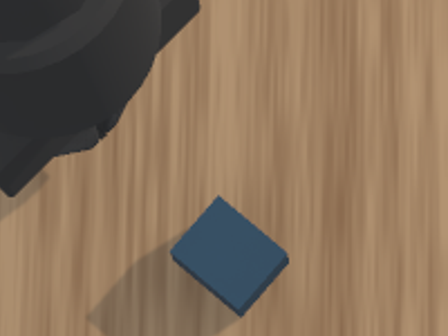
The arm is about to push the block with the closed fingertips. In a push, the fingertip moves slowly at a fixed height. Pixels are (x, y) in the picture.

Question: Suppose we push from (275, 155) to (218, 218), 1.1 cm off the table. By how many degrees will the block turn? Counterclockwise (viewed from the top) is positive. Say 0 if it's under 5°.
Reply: 29
